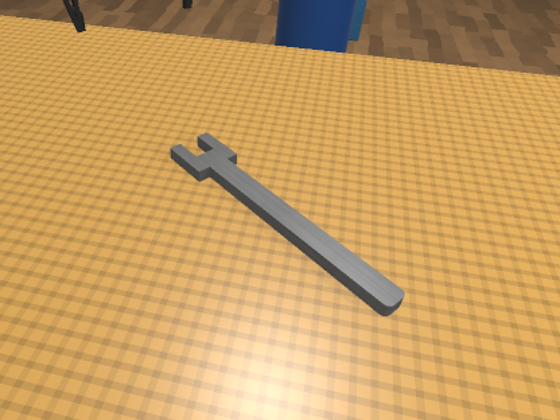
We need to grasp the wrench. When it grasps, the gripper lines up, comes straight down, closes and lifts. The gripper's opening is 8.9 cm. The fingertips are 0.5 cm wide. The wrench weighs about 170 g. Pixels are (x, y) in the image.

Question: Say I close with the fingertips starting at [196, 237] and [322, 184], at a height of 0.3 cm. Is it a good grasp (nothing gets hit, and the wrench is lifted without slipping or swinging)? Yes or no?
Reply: Yes
